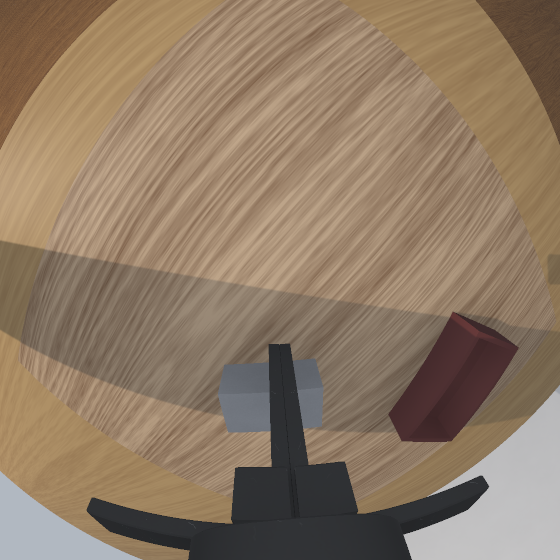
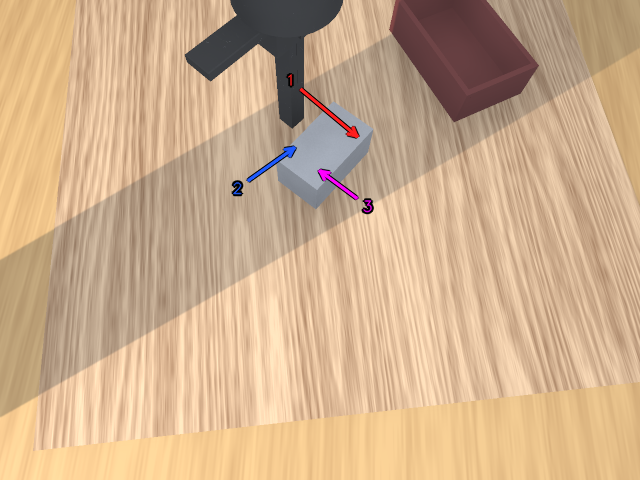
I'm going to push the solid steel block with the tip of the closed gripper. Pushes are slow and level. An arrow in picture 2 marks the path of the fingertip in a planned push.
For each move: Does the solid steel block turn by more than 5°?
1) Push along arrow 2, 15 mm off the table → No.
